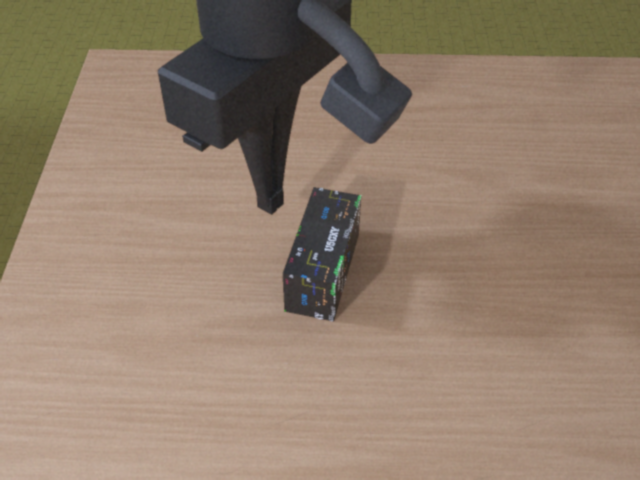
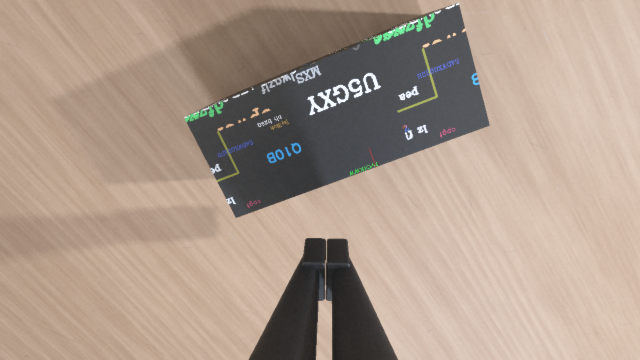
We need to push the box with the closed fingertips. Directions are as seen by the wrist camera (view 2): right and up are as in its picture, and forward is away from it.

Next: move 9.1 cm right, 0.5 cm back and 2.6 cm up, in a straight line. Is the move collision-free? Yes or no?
Yes

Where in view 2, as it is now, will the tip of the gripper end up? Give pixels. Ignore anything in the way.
(590, 182)

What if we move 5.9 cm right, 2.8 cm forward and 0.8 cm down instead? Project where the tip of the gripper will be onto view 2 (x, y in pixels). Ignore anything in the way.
(462, 260)

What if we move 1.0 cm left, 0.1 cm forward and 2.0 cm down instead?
(298, 310)

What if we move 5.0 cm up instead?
(326, 114)

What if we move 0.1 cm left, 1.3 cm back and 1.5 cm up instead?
(324, 217)

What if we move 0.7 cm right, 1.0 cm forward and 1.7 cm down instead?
(343, 295)
